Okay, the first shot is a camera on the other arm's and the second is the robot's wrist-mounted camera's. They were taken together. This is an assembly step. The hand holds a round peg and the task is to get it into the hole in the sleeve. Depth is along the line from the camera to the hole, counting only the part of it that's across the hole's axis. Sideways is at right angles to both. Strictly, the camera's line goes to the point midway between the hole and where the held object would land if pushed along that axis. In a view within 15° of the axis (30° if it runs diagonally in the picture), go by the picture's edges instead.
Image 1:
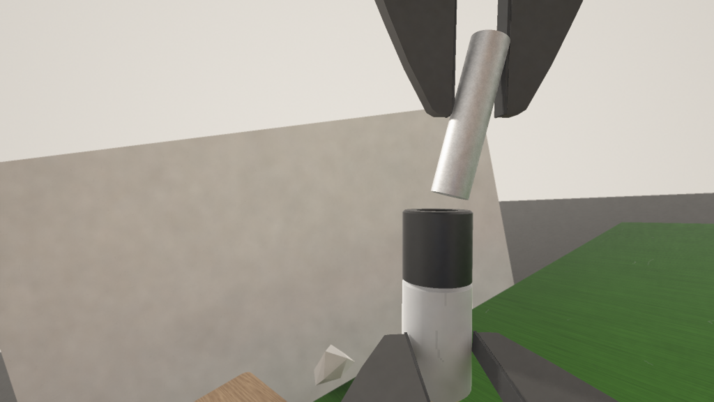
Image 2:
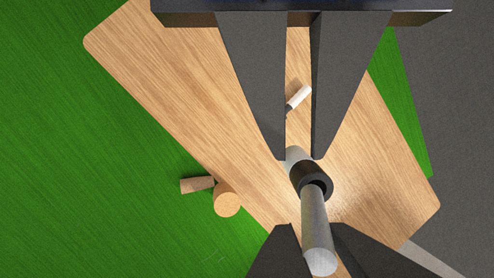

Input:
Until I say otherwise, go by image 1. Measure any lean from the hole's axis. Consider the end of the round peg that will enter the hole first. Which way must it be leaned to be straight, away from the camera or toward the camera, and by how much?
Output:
Away from the camera, 4°
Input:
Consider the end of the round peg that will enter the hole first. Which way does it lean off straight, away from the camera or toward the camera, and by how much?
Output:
Toward the camera, 4°
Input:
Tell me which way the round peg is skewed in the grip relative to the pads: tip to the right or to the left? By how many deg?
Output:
14° left
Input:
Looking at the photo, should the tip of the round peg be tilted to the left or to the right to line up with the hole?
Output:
To the right.
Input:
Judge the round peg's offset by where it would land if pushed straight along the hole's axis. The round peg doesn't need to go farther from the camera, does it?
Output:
No, it doesn't.
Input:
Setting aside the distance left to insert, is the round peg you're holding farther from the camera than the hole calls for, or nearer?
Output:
Farther
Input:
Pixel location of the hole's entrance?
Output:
(436, 210)
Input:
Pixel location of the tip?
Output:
(449, 195)
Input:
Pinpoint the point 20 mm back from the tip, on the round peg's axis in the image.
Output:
(474, 99)
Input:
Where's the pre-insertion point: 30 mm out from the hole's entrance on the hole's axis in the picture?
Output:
(437, 61)
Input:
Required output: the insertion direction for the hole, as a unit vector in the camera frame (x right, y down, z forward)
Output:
[0.00, 1.00, 0.03]
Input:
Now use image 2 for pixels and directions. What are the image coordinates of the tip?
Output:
(311, 194)
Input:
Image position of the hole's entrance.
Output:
(315, 189)
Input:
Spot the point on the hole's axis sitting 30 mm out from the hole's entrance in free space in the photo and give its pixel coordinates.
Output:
(356, 247)
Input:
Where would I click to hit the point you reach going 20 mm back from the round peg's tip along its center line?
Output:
(315, 228)
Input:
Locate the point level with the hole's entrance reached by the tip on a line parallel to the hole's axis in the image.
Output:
(308, 190)
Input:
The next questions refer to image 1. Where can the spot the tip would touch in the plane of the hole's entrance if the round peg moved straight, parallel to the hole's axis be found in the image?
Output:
(449, 210)
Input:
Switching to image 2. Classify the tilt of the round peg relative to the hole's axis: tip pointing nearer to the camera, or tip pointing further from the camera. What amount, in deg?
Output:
8° further
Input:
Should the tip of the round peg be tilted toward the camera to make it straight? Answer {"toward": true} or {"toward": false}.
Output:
{"toward": true}
